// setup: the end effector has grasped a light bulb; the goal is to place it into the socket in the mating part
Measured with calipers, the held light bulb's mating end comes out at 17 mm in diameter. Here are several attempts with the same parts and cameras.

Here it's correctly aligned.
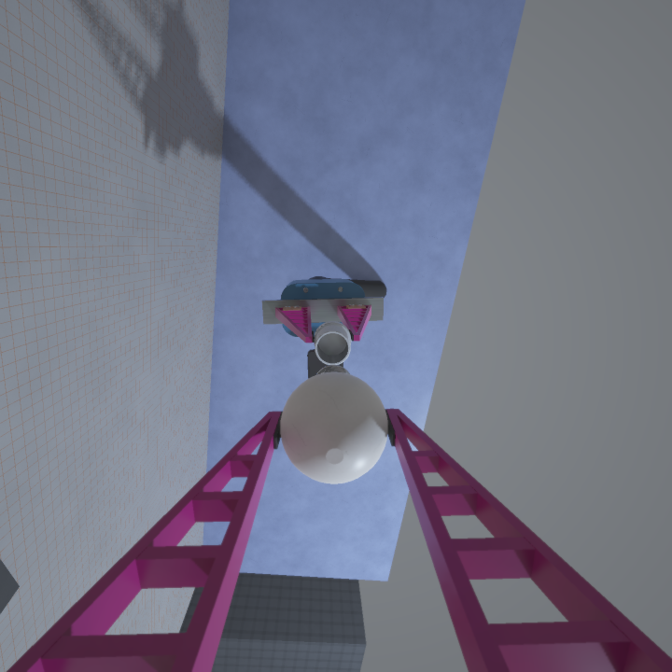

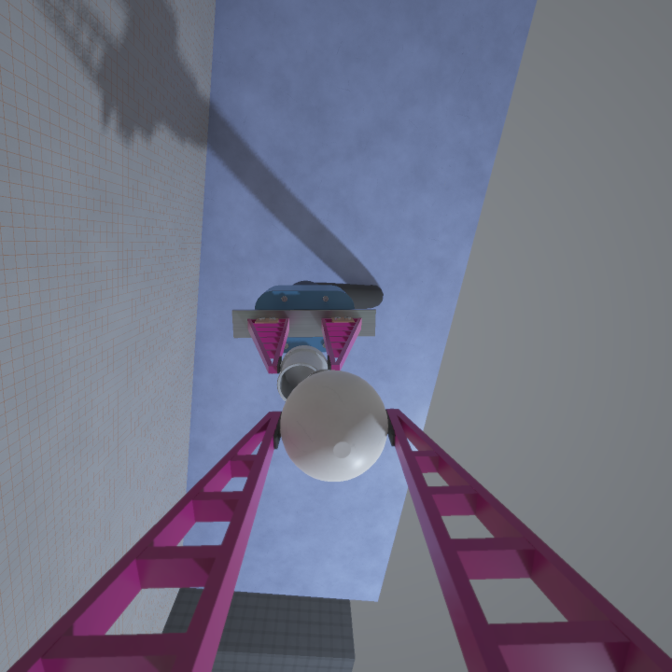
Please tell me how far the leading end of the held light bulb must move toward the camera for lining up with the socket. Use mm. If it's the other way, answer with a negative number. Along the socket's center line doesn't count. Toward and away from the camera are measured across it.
-2.5
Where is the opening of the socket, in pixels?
(300, 385)

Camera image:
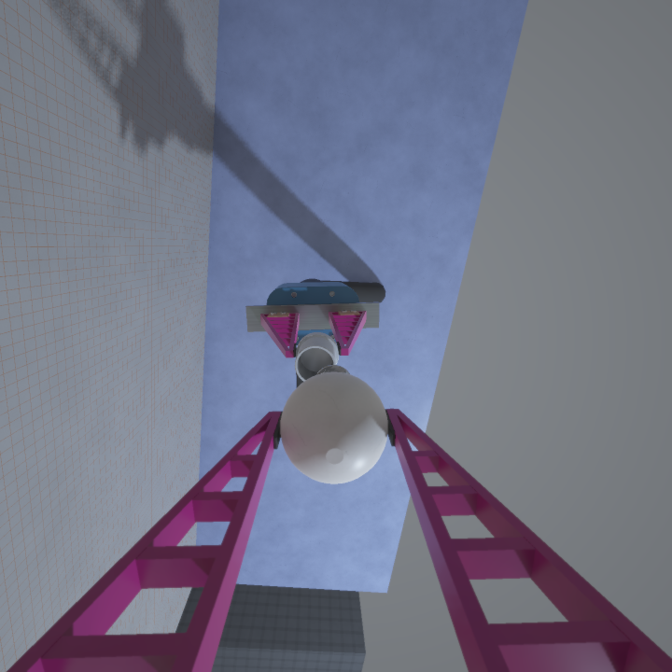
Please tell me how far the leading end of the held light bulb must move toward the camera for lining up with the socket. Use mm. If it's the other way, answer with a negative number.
-1.6
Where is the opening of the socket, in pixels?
(315, 365)
